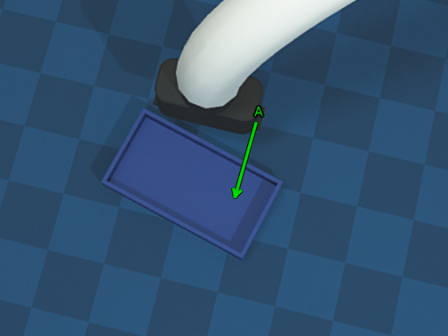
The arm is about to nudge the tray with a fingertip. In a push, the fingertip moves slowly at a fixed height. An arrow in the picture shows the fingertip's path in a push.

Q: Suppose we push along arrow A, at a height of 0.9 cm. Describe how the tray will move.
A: It slides, and turns clockwise by about 25° (seen from above).
